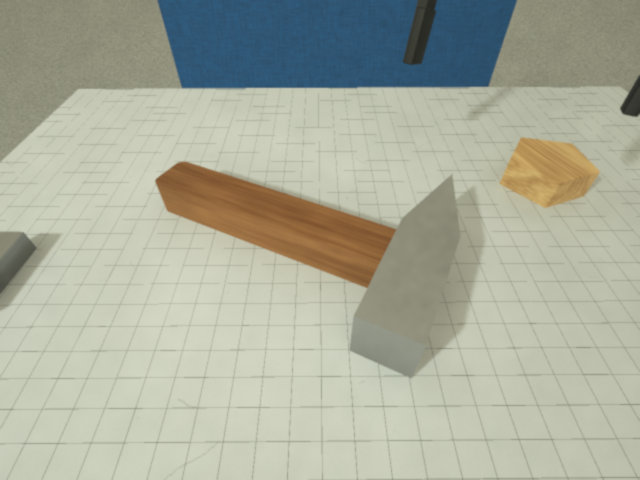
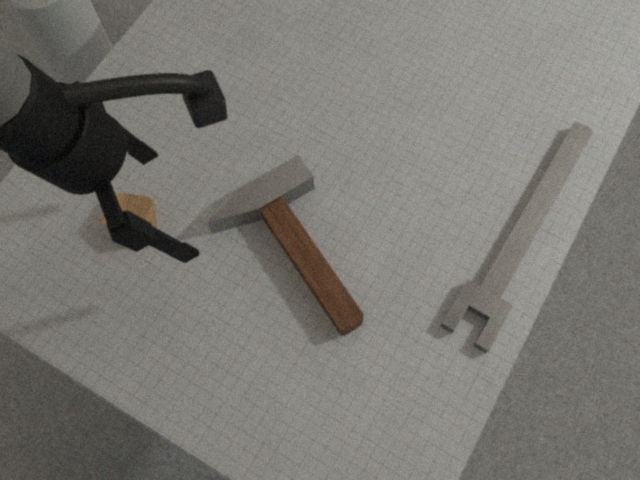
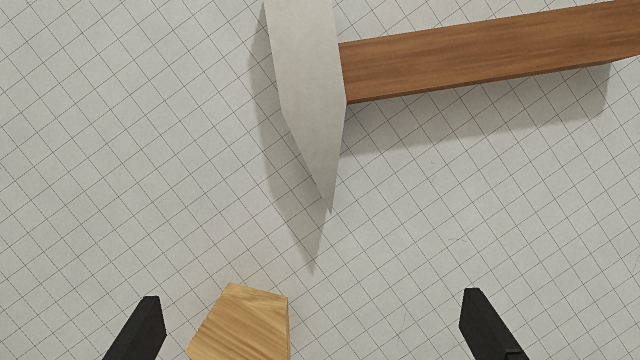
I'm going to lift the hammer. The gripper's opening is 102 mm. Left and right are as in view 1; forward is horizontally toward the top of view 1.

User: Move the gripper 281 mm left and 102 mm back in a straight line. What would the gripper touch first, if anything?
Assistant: Nothing
